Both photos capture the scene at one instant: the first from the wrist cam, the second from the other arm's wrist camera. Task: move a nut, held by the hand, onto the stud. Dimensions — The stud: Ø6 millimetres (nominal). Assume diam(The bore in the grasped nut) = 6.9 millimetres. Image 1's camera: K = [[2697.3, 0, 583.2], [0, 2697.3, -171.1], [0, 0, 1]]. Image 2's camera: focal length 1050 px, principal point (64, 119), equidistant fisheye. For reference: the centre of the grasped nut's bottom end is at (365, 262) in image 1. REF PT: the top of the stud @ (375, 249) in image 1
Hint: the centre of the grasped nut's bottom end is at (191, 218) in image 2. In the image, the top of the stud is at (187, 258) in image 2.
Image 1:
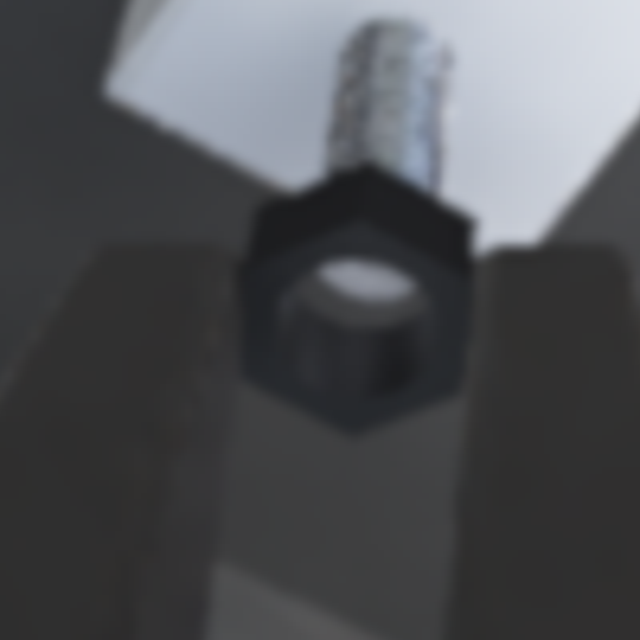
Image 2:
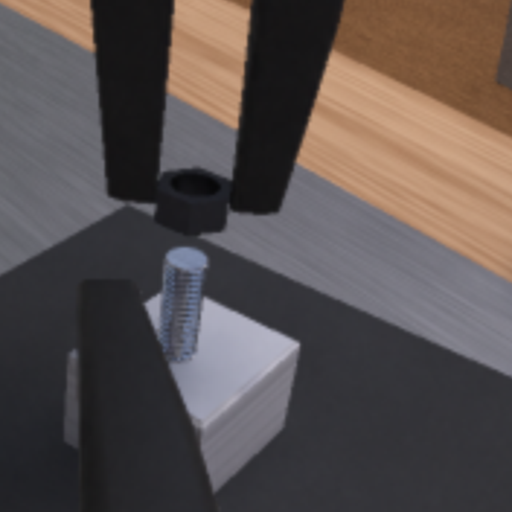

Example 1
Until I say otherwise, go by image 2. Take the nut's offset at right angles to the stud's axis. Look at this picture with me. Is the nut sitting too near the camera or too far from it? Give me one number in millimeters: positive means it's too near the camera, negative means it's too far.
-2.7 mm
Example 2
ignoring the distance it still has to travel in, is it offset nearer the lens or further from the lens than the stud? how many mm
further from the lens, 2.7 mm
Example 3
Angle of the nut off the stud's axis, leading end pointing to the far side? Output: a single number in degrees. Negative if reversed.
-2
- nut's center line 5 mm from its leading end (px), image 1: (356, 330)
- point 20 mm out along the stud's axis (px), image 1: (339, 556)
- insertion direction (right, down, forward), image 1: [0.00, -0.46, 0.89]
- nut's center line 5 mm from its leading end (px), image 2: (195, 185)
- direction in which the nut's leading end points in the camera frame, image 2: [-0.05, 0.92, 0.40]
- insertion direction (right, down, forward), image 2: [-0.04, 0.90, 0.43]
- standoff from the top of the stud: 4.7 mm
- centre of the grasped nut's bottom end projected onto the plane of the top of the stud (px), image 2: (187, 247)
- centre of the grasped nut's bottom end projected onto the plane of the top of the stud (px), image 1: (373, 199)
